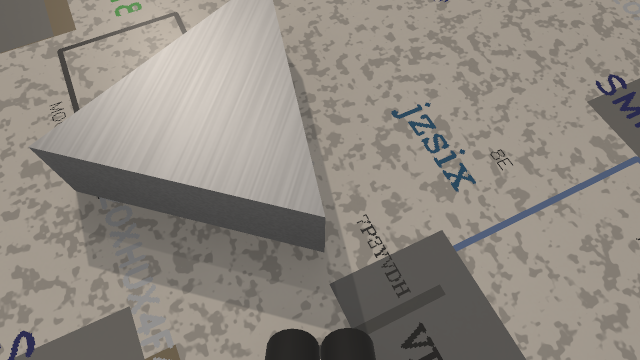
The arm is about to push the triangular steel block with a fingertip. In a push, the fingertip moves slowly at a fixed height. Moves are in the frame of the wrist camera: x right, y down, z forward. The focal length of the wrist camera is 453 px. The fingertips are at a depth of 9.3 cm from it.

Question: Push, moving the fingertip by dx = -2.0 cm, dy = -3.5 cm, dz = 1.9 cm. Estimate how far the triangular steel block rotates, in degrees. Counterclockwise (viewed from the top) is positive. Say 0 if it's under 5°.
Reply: 15

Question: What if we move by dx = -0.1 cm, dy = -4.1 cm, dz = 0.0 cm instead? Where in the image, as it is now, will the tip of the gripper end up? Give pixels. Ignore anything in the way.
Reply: (313, 147)
